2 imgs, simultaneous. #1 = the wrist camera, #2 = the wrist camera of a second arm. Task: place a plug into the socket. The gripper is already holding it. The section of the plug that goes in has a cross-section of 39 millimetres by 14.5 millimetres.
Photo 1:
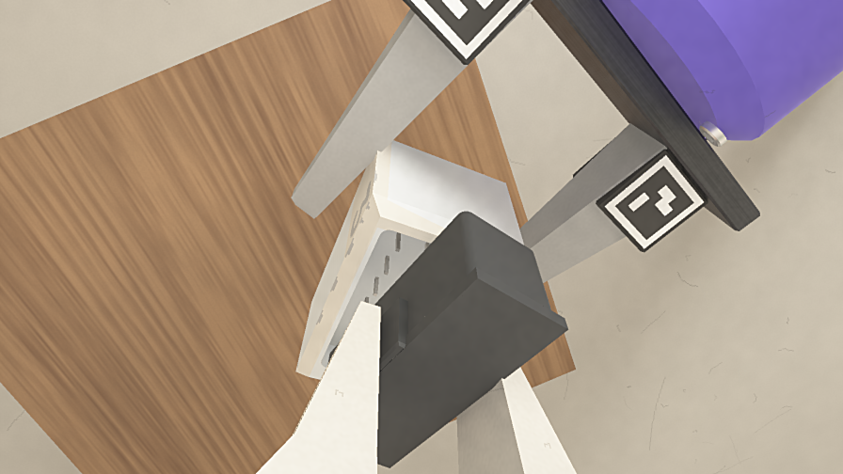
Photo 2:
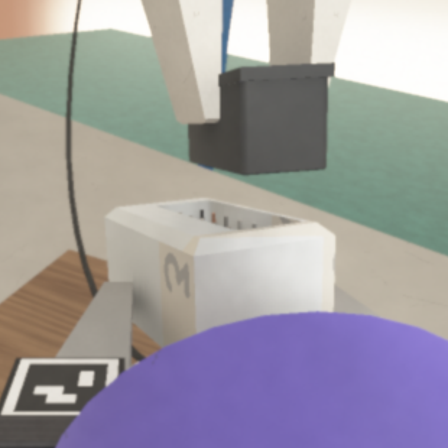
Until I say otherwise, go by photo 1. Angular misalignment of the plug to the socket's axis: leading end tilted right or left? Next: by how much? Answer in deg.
0°
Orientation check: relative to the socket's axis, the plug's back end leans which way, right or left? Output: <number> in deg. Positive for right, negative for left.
0
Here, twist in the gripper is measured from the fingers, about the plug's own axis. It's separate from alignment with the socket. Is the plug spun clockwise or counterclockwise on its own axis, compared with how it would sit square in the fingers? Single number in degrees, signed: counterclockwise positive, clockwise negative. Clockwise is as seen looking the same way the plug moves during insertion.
-12
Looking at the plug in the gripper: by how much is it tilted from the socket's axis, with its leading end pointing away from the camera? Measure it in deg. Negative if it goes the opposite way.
0
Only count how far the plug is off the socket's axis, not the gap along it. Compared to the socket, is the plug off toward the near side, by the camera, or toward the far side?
Toward the near side, 13 mm.
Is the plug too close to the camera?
Yes.
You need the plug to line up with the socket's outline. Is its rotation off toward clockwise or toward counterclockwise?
It's off toward clockwise.
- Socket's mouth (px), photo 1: [384, 314]
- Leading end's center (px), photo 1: [423, 308]
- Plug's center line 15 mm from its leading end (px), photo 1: [425, 383]
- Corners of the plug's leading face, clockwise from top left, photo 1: [463, 206], [537, 252], [393, 384], [326, 355]
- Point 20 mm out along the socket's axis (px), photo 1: [378, 400]
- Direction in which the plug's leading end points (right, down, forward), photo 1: [-0.02, -0.61, 0.80]
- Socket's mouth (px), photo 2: [220, 212]
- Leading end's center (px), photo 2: [247, 165]
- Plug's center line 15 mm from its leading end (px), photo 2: [246, 83]
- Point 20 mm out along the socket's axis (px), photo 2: [218, 119]
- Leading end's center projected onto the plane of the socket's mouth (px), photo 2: [247, 223]
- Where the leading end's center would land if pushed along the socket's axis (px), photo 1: [422, 264]
